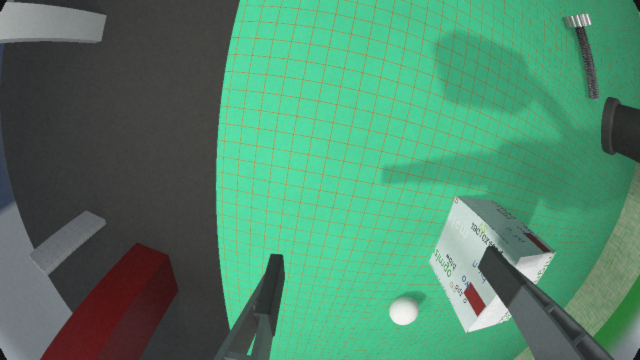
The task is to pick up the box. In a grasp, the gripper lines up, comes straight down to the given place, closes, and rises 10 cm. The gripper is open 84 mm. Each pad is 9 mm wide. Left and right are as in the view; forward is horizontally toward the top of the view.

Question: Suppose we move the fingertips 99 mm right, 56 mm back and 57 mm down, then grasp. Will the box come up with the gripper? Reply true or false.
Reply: true

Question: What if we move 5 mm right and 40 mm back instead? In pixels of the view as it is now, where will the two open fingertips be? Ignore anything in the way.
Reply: (304, 325) and (460, 311)

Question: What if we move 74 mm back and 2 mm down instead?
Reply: (298, 350) and (431, 340)

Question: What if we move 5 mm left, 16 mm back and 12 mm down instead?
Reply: (280, 274) and (450, 269)

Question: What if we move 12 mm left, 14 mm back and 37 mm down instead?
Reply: (274, 238) and (423, 239)
